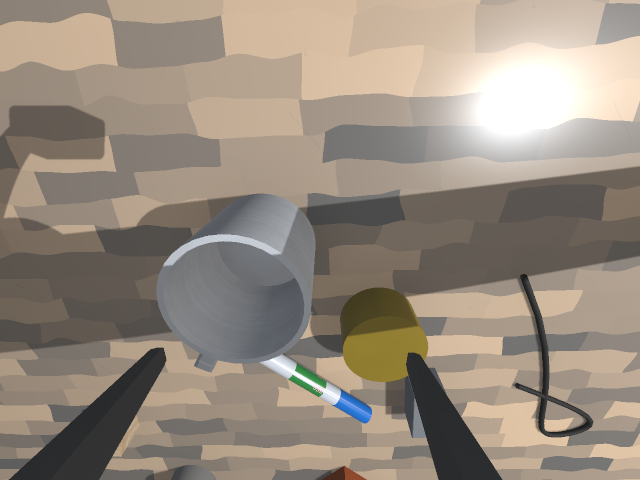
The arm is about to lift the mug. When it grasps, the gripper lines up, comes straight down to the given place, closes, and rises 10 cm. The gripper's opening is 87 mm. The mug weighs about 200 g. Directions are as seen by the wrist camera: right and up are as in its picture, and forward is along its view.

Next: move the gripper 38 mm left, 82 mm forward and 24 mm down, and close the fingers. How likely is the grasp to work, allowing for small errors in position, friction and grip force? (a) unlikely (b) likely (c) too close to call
b

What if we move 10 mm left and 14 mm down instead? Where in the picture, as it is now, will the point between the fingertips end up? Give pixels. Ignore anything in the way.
(256, 394)
